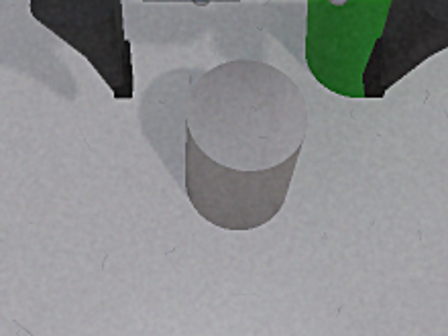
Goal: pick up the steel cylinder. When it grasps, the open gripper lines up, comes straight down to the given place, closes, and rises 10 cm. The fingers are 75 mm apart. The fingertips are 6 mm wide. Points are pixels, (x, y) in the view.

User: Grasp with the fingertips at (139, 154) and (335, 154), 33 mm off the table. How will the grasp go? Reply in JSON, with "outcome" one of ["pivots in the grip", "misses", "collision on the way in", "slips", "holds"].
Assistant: {"outcome": "holds"}
